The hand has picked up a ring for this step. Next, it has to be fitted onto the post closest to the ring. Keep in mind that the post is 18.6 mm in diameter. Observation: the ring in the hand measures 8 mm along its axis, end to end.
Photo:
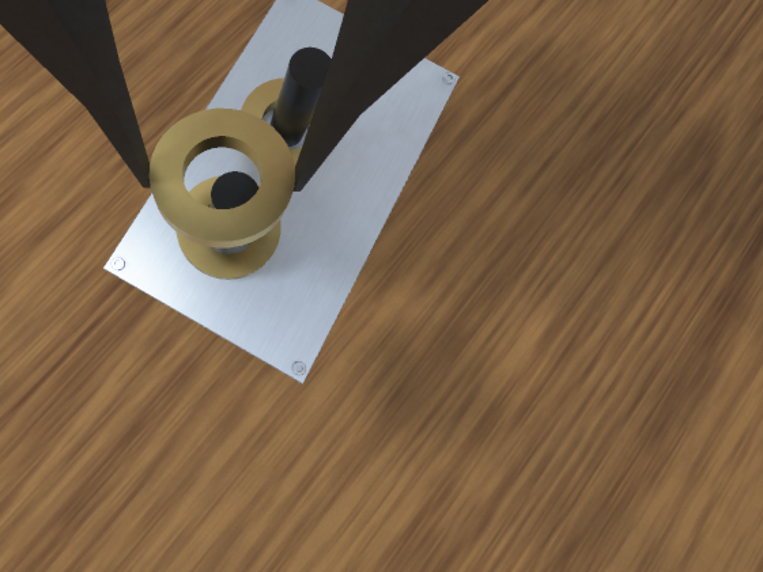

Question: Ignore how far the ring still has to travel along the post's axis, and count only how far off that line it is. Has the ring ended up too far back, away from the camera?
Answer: Yes

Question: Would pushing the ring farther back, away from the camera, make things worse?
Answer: Yes

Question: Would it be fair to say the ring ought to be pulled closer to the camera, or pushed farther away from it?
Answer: pulled

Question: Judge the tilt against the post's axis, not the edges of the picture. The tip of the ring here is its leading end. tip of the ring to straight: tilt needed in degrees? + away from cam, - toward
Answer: +4°

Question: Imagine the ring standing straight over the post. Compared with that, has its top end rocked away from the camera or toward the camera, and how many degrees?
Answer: Away from the camera, 4 degrees.

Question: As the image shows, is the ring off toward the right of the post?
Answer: No

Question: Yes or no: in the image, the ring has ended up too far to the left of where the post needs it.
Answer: Yes

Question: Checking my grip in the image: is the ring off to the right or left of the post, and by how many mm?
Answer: Left, 5.7 mm

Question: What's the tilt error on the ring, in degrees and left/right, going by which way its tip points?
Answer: 3° right

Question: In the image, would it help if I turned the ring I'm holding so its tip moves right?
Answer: No

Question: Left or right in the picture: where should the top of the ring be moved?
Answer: Right
